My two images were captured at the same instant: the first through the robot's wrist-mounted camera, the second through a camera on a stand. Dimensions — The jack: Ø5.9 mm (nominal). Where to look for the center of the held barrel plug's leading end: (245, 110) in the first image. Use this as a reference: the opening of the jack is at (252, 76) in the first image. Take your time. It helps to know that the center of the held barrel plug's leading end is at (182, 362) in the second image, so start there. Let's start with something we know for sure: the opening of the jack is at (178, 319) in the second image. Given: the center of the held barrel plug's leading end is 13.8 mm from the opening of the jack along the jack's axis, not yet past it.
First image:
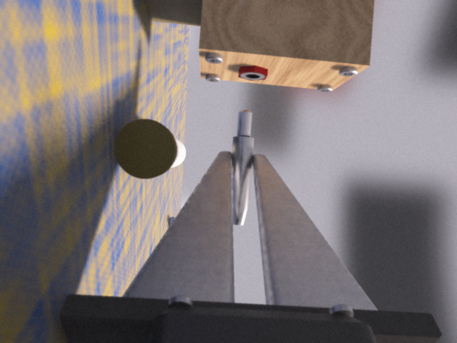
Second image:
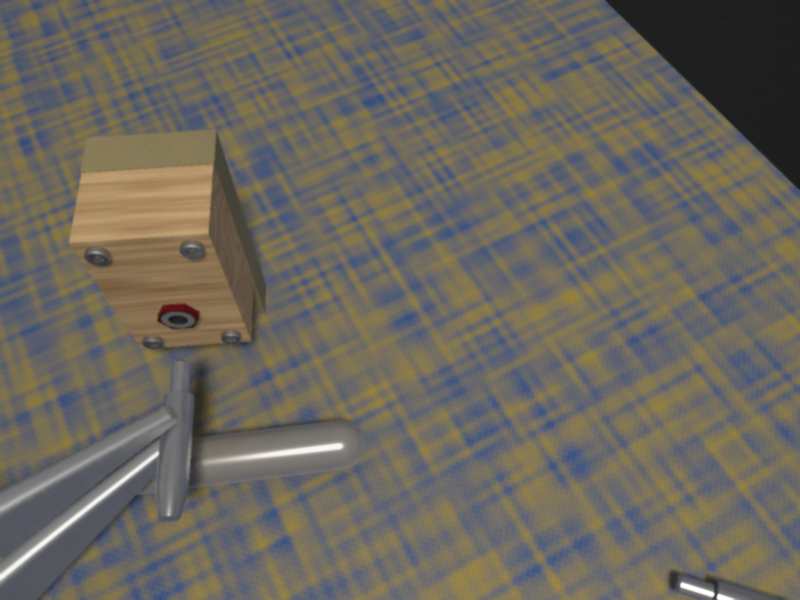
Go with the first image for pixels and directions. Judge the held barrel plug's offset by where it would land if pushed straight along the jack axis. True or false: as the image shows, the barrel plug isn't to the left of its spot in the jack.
False
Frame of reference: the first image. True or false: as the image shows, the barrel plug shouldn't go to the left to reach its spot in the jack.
True
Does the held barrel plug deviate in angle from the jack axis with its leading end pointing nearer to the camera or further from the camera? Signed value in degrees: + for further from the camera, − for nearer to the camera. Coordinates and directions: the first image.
0
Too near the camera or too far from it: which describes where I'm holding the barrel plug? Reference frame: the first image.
Too far from it.
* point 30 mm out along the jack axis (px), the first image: (246, 150)
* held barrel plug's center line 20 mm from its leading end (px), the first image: (241, 159)
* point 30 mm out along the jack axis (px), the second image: (169, 412)
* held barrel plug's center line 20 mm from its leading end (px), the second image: (176, 426)
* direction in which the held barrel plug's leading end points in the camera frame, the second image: [-0.07, -0.86, 0.51]
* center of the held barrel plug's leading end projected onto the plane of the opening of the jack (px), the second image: (185, 322)
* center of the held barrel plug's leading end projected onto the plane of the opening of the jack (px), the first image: (248, 77)
